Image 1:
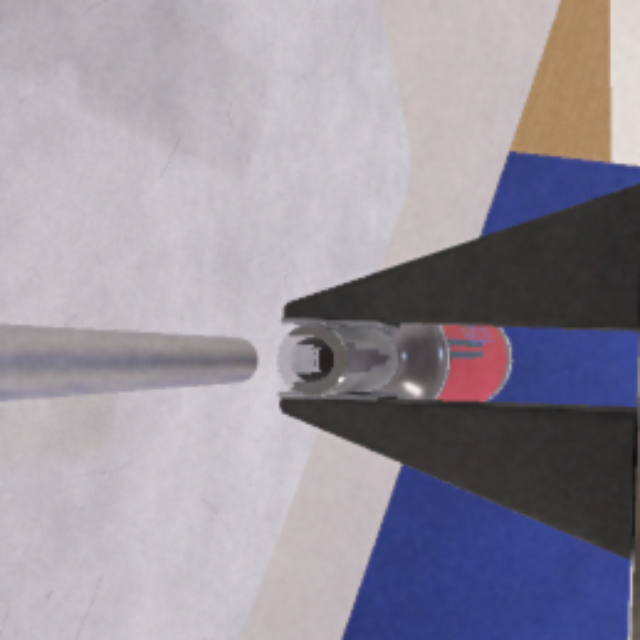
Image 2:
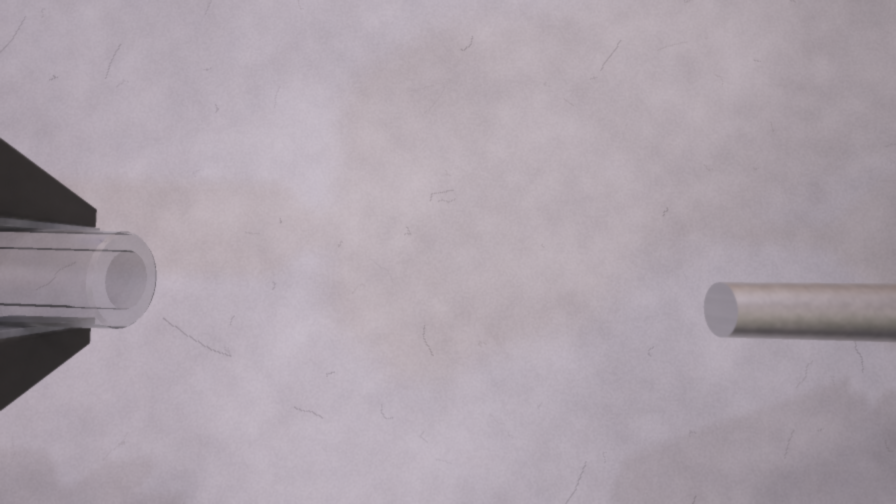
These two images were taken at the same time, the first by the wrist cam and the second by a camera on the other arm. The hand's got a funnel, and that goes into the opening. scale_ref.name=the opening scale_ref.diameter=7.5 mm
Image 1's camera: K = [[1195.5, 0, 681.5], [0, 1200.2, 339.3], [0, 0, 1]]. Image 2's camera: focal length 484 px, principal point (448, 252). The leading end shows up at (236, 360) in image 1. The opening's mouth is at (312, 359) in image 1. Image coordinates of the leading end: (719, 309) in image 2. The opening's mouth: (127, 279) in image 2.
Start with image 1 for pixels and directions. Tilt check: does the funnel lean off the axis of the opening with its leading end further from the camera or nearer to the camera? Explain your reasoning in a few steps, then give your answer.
If it were straight, the funnel would be seen about 21° from end-on
It's seen about 27° from end-on
Its tail end leans 27 - 21 = 6° further from the camera, so its leading end points nearer to the camera
So: Nearer
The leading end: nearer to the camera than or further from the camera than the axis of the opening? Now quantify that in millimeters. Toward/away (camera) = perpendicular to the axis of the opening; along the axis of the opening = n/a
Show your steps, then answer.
Image 1: leading end at (236, 360), opening at (312, 359)
Image 2: leading end at (719, 309), opening at (127, 279)
Let g be the gap along the axis, d the offset away from image 1's camera, and s the offset downward in image 1
s ≈ 0.0 mm
In image 1 it looks 8.1 mm out along the axis: 0.31 g + 0.95 d = 8.1
In image 2 it looks 46.3 mm out along the axis: 0.81 g + 0.58 d - 0.05 s = 46.3
Solving: g = 66.6 mm, d = -13.2 mm
So: 13.2 mm nearer
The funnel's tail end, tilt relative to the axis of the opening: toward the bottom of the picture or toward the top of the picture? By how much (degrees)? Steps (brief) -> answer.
Leading end at (236, 360)
30 mm back along its center line: (70, 362)
If it were straight, that would be at (104, 361)
The difference has a component of 0.3 px toward the bottom of the picture
At about 11.48 px/mm, that's 0.3 / 11.48 = 0.0 mm
Its tail end leans asin(0.0 / 30) = 0° that way
So: 0 deg
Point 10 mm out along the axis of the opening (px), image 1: (291, 359)
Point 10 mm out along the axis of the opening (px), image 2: (205, 282)
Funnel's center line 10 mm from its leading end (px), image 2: (821, 311)
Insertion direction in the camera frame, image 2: [-1.00, -0.03, 0.04]
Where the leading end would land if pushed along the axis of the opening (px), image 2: (35, 288)
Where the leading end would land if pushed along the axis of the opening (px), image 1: (388, 359)
